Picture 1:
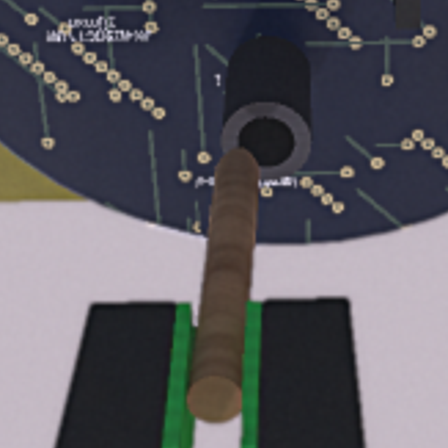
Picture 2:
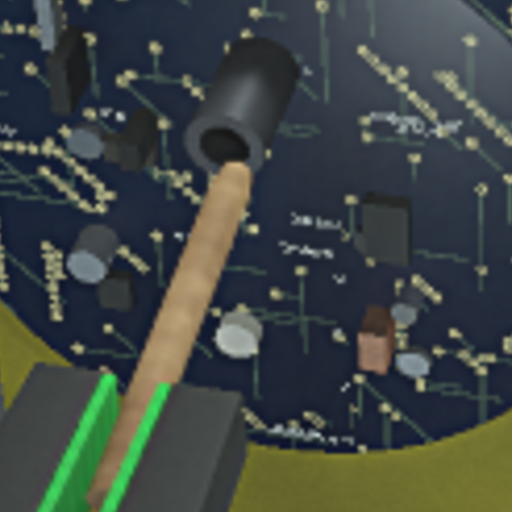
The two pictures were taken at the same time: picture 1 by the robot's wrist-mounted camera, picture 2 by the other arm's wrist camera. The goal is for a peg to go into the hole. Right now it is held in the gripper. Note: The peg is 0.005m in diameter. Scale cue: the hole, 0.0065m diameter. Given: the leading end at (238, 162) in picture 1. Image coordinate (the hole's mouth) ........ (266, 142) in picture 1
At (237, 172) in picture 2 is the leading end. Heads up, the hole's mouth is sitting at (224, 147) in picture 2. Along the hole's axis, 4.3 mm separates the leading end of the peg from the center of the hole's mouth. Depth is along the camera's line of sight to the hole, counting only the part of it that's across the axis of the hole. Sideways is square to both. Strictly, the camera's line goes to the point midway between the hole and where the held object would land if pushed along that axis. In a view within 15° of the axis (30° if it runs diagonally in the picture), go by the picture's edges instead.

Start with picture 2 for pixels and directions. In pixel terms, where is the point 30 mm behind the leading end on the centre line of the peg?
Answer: (163, 360)
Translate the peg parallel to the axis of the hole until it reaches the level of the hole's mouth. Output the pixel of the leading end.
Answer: (247, 150)
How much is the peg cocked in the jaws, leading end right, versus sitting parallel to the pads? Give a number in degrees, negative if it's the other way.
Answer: 0
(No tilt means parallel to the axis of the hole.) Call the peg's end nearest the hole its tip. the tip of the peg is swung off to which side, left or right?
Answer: left
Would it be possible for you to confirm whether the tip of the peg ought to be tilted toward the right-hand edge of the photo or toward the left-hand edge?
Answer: It ought to be tilted toward the right-hand edge.
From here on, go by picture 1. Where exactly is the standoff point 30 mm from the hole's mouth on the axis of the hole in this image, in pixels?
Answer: (260, 293)
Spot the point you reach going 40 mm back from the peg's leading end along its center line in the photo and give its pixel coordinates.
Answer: (221, 343)
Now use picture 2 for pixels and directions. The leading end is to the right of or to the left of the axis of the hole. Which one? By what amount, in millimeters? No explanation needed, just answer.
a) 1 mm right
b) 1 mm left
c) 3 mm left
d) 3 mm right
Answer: d
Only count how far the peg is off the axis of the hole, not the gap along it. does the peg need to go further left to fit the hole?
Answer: yes
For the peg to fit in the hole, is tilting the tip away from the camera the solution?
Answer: Yes
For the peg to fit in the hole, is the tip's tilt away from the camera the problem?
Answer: No
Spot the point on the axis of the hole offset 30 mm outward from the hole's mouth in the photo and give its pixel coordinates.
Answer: (147, 311)
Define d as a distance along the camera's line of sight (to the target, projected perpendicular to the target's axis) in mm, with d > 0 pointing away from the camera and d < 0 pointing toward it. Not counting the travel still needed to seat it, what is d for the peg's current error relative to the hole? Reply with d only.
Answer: -1
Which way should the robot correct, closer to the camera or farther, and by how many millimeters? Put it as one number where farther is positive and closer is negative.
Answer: +1 mm
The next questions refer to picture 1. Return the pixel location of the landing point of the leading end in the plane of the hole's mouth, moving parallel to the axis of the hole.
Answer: (240, 142)
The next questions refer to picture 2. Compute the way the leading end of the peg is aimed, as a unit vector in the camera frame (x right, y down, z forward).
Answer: [0.20, -0.66, 0.72]
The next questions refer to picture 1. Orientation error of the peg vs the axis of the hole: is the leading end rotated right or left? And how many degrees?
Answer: Right, 1°
